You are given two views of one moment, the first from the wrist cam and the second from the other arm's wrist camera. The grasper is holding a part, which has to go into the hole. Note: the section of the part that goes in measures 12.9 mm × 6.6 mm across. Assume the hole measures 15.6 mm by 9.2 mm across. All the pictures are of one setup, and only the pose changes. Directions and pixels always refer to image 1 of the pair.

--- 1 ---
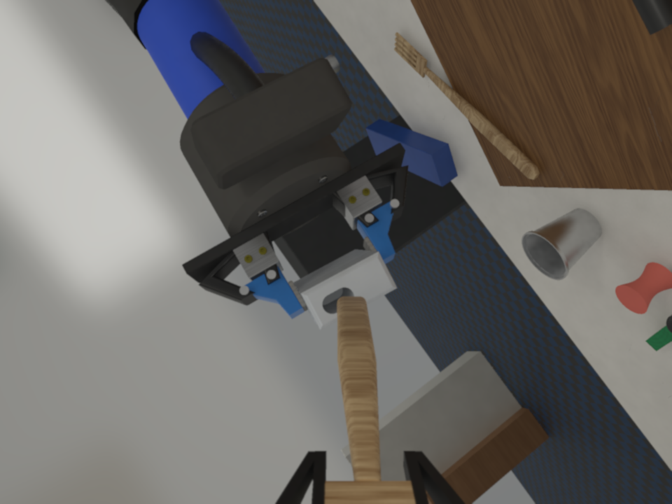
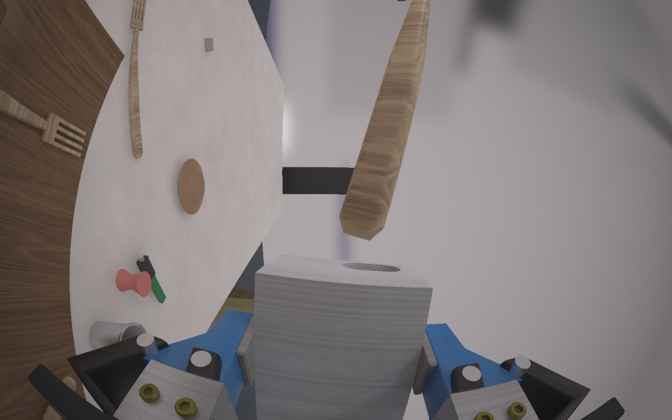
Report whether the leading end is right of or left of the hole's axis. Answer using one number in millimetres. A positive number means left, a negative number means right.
-4.9
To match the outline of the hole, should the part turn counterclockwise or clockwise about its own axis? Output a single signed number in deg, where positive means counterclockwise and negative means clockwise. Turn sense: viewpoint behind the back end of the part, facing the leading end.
27
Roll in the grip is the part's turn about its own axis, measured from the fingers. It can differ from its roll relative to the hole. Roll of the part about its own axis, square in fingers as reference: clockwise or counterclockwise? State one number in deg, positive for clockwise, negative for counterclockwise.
0
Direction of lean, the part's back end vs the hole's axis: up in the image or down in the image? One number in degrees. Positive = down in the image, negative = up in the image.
12
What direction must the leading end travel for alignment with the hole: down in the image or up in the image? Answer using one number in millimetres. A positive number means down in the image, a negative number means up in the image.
0.8
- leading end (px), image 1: (351, 300)
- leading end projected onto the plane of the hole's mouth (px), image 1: (348, 298)
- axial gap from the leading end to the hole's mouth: 7.6 mm

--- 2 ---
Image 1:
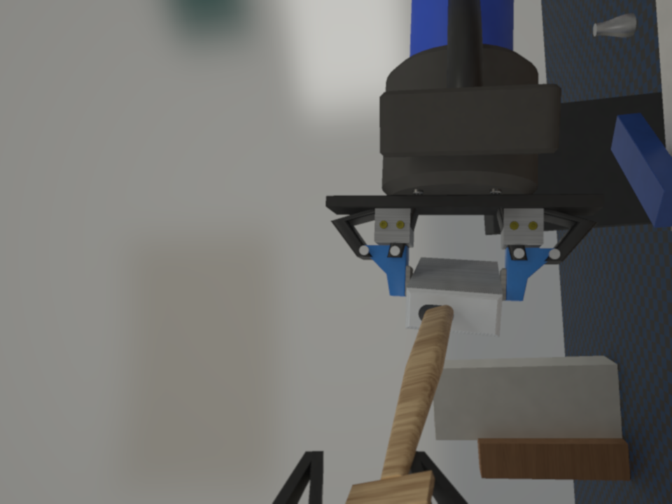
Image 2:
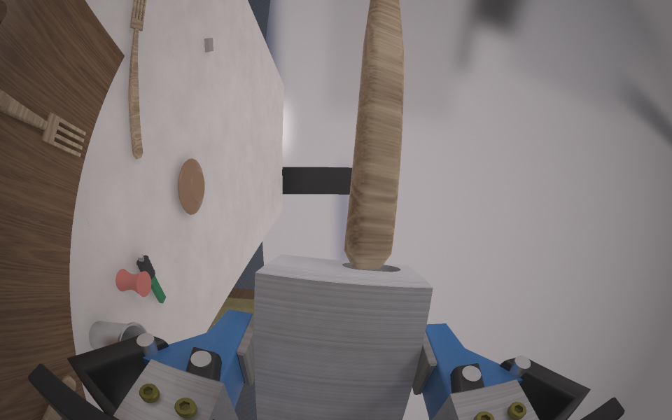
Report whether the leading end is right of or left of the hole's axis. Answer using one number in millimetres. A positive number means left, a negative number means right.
-1.3
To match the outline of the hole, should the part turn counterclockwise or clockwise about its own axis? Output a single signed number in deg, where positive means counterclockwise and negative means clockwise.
-21
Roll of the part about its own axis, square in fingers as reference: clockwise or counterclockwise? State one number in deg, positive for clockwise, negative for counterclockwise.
-21
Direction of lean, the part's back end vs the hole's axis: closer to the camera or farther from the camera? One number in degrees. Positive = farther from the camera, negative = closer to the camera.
-1
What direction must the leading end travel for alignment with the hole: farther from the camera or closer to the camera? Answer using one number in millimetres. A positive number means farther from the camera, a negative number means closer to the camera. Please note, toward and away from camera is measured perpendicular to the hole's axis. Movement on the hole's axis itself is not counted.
2.1
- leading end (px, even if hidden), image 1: (439, 311)
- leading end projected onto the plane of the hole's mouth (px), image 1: (439, 311)
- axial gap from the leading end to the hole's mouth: 0.2 mm

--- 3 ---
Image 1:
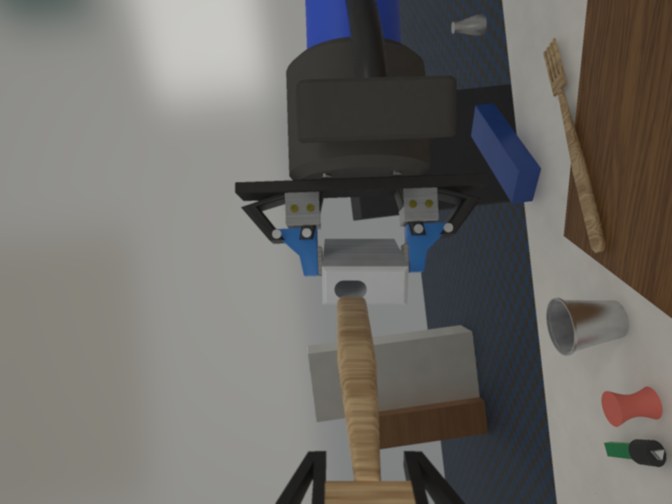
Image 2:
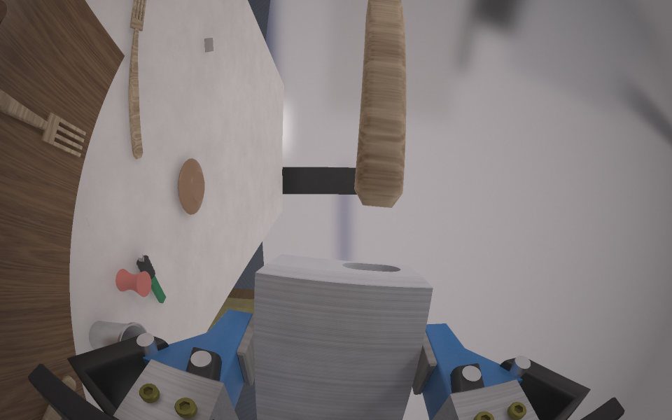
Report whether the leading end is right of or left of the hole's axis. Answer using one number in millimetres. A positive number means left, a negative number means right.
0.0
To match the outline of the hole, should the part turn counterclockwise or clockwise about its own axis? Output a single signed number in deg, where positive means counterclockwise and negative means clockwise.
0
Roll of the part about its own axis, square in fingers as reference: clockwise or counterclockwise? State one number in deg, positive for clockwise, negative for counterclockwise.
0
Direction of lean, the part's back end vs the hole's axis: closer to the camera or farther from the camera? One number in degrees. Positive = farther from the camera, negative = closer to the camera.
0
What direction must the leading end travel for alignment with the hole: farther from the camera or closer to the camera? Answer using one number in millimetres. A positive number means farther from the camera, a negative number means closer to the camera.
0.0
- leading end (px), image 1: (351, 300)
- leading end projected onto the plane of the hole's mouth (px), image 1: (350, 289)
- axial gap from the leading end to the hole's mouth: 16.0 mm

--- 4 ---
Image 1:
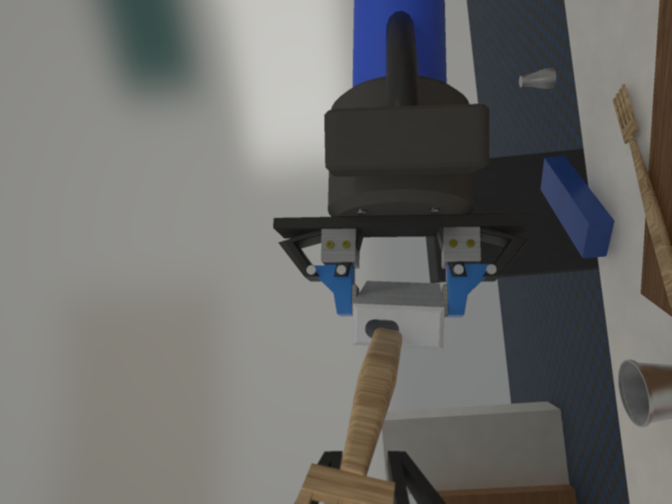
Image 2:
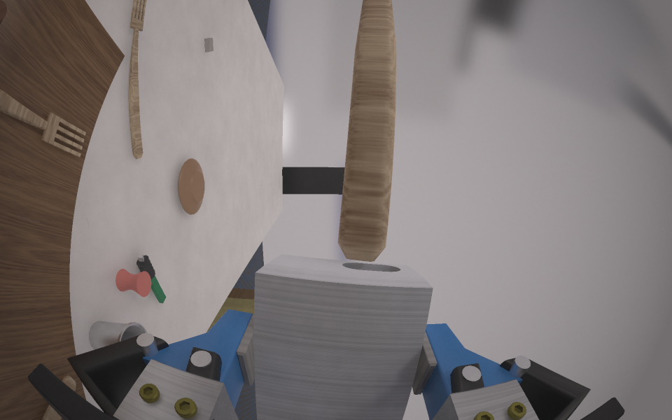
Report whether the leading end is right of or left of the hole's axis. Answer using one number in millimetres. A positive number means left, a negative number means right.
-3.4
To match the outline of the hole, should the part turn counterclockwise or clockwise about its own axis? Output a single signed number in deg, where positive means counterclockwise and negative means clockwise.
8
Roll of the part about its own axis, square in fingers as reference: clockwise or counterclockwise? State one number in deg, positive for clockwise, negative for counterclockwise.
9
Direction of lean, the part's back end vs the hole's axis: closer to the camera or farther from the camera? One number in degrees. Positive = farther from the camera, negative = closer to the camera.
-1
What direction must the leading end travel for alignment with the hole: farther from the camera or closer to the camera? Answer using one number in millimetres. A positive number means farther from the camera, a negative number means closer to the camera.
-0.9
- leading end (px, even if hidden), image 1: (388, 334)
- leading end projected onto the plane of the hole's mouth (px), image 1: (388, 333)
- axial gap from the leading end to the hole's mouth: 1.6 mm

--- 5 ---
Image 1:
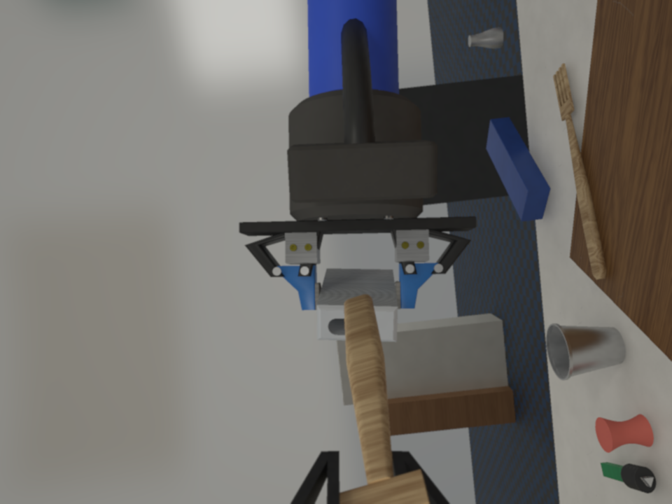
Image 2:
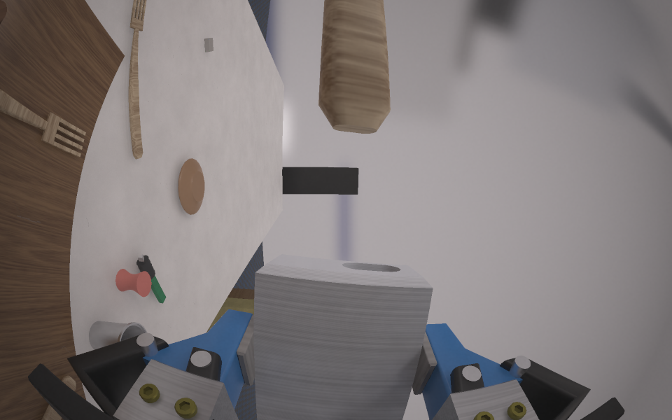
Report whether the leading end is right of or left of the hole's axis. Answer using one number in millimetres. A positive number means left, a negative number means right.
-5.7
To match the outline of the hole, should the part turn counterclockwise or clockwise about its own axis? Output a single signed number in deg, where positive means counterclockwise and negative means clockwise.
-18
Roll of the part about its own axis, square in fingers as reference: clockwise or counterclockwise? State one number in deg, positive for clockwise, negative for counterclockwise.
-18
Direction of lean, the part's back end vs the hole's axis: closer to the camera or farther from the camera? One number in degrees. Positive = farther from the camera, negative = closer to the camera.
-2
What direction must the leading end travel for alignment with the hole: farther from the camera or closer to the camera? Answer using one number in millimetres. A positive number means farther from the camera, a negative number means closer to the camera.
25.6
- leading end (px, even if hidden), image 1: (357, 300)
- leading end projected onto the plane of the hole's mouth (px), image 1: (359, 280)
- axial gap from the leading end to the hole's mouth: 27.6 mm
